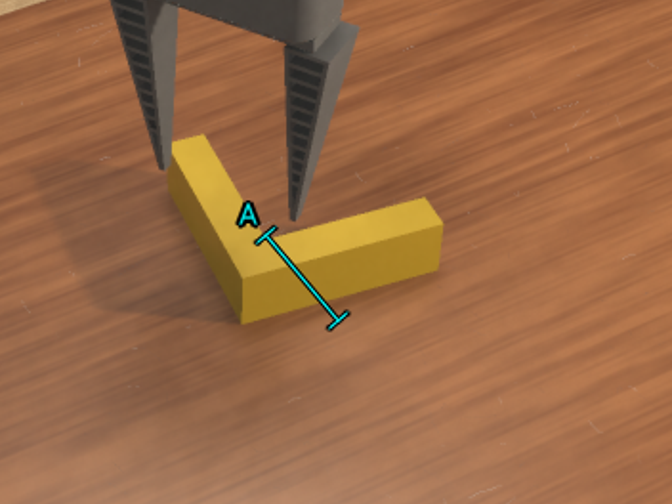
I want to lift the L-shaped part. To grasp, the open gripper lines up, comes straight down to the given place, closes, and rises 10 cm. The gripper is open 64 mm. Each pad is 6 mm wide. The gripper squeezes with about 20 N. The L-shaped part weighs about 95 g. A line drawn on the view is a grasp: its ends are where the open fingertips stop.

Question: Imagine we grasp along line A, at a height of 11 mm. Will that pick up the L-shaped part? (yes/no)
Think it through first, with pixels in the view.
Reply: Open fingertips: (265, 235) and (338, 320)
Way in: clear.
The fingers overlap it by 19 mm from their tips.
Width at the pads: 20 mm
Once gripped, the pads press on it about 5° from head-on.
Weight: about 95 g
Center of mass: (280, 239), 23 mm horizontally from the middle of where it's gripped
The pads can hold that.
Answer: yes
